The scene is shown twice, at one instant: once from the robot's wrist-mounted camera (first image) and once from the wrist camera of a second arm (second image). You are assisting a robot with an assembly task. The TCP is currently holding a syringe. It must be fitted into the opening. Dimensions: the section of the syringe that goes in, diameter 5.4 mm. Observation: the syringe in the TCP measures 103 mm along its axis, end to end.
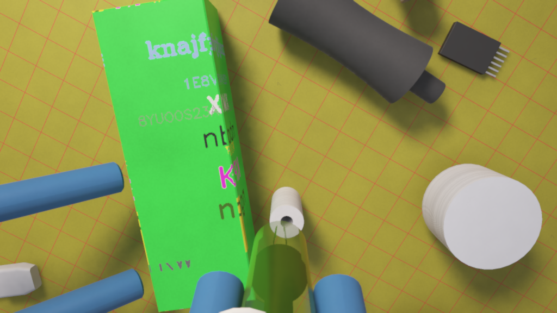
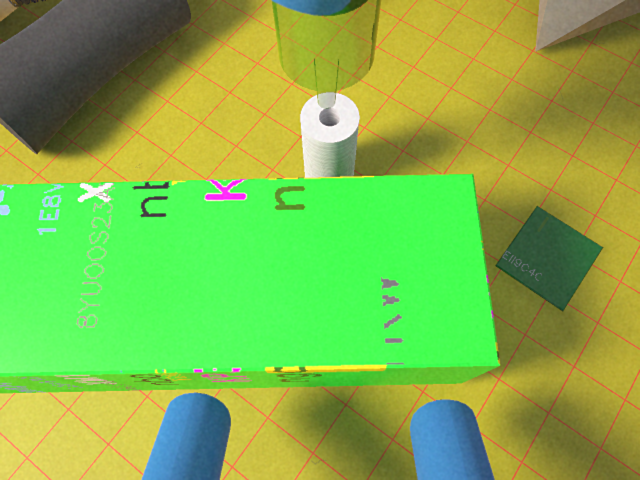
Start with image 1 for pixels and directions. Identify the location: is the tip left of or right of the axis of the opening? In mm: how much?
2.7 mm left

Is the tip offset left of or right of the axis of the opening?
left

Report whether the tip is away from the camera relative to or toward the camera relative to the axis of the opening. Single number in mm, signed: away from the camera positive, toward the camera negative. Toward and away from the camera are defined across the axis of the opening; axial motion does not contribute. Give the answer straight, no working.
-0.5
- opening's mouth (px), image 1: (286, 221)
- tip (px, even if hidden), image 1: (280, 229)
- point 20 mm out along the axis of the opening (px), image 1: (287, 239)
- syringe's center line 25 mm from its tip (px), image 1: (279, 255)
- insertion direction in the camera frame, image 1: [0.01, -0.19, 0.98]
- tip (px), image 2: (326, 101)
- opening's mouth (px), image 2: (329, 117)
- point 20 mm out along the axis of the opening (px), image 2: (330, 64)
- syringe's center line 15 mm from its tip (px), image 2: (326, 58)
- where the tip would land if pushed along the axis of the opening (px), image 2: (326, 125)
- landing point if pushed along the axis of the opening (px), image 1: (280, 220)

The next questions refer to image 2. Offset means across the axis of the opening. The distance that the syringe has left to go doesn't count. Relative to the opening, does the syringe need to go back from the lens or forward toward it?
Back from the lens, 2.6 mm.
